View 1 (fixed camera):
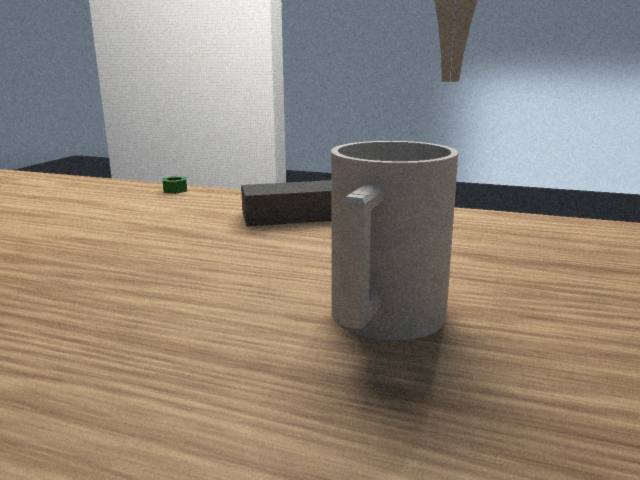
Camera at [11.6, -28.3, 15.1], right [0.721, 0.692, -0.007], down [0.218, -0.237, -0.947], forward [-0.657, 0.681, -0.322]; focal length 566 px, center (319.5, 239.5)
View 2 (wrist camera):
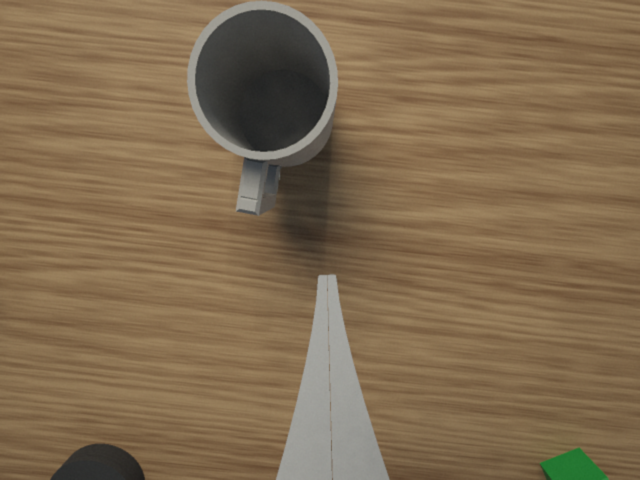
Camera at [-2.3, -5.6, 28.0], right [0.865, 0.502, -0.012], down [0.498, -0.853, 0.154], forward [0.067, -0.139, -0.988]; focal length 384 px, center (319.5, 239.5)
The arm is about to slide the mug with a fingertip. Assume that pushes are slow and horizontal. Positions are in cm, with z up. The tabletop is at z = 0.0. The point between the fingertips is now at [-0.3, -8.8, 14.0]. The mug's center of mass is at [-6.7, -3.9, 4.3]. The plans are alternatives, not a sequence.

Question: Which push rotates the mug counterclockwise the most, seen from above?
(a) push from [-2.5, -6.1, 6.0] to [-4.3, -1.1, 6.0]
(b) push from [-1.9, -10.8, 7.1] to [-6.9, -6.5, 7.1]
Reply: (a)

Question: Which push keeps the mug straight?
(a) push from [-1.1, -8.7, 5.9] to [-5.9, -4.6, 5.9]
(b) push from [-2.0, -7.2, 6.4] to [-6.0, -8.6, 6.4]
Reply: (a)

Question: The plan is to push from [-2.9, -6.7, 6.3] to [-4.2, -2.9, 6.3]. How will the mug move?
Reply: It slides, and turns counterclockwise by about 25° (seen from above).

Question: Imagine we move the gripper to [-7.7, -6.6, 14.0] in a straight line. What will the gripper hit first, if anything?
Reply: Nothing

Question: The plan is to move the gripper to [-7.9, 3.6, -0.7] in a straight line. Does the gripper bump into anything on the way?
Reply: Yes.

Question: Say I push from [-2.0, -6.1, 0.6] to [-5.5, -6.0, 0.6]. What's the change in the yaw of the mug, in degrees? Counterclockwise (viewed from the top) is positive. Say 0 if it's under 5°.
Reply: -13

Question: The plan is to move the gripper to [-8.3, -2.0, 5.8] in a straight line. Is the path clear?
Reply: No
